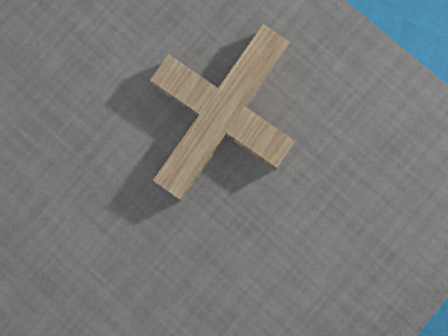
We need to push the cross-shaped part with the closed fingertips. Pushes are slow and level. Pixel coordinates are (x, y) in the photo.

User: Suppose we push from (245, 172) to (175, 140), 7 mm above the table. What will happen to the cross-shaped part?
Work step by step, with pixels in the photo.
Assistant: In the photo, it goes mostly left.
The center of mass is at (222, 112).
The push's line passes below the center of mass.
Pushing left, below the center of mass, turns it clockwise.
Answer: It slides, and turns clockwise by about 30° (seen from above).
